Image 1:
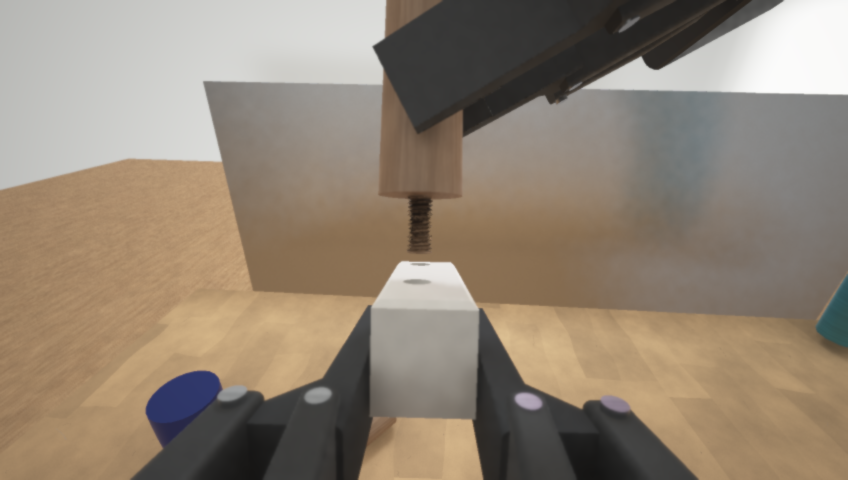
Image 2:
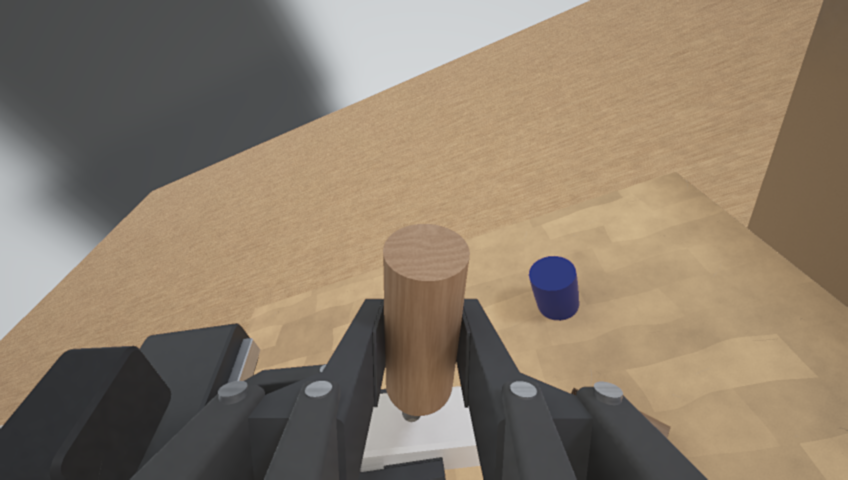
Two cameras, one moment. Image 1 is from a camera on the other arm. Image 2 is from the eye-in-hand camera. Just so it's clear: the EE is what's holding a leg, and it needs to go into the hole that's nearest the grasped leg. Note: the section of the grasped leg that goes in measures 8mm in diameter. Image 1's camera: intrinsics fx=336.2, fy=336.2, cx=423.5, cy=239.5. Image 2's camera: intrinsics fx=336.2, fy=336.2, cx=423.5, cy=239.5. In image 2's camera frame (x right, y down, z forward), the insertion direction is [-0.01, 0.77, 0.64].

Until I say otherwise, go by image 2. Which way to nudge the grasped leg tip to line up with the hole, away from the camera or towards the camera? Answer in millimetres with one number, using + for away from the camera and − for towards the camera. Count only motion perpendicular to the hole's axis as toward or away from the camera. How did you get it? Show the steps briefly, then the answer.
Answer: Image 2: tip at (418, 402), hole at (411, 411)
Image 1: tip at (419, 252), hole at (417, 281)
Let g be the gap along the axis, d the offset away from image 2's camera, and s the offset to the right in image 2
s ≈ 2.7 mm
In image 2 it looks 3.1 mm out along the axis: 0.4 g + 0.92 d - 0.02 s = 3.1
In image 1 it looks 8.7 mm out along the axis: 0.98 g + 0.02 d + 0.19 s = 8.7
Solving: g = 8.4 mm, d = -0.2 mm
=> 0.2

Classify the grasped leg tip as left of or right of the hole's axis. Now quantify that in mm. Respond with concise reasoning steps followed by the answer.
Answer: Tip at (418, 402), hole at (411, 411)
Gap along the axis ≈ 8.3 mm
Pushed straight in, it lands at (418, 411)
Its miss has a component of 6.4 px right
Scale that way ≈ 2.35 px/mm
Offset = 6.4 / 2.35 = 2.7 mm
=> Right, 2.7 mm

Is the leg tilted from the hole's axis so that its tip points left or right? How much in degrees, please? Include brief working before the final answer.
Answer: Tip at (418, 402)
50 mm back along its center line: (422, 329)
If it were straight, that would be at (417, 329)
The difference has a component of 4.6 px right
At about 3.17 px/mm, that's 4.6 / 3.17 = 1.5 mm
Its tail end leans asin(1.5 / 50) = 2° that way, so its tip points left
=> Left, 2 degrees
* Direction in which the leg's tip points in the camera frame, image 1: [-0.02, 1.00, 0.04]
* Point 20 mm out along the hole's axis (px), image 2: (411, 388)
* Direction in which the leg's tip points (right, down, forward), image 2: [-0.04, 0.77, 0.63]
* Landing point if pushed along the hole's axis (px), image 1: (418, 280)

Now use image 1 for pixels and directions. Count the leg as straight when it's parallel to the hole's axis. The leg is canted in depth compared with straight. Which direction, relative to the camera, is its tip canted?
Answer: Toward the camera

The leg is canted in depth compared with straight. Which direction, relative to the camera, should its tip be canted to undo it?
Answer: Away from the camera
